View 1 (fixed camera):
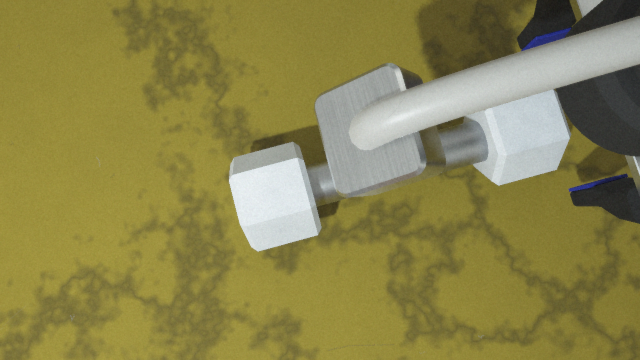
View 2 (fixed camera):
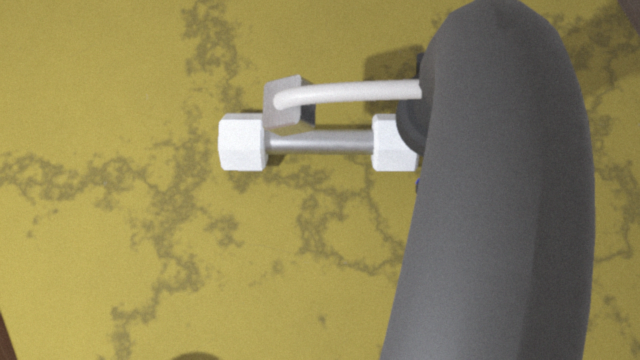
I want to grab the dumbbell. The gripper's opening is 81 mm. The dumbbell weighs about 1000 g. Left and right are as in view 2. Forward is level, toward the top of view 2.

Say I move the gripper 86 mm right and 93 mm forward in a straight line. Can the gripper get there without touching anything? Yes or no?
Yes
